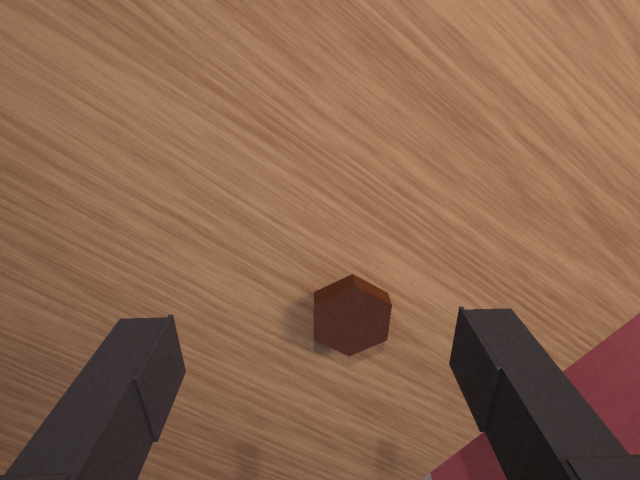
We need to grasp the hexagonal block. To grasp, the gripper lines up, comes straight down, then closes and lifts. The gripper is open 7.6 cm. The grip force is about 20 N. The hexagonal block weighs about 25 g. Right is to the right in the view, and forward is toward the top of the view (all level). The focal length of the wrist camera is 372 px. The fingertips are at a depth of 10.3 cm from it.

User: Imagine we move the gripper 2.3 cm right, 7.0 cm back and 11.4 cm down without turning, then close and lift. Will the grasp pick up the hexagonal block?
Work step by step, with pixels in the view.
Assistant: Open fingertips: (291, 306) and (410, 303)
Their height above the table: 0.8 cm
Way in: clear.
The fingers overlap it by 0.6 cm from their tips.
Width at the pads: 4.8 cm
Once gripped, the pads press on it head-on.
Weight: about 25 g
Center of mass: (350, 316), 0.9 cm horizontally from the middle of where it's gripped
The pads can hold that.
Answer: Yes
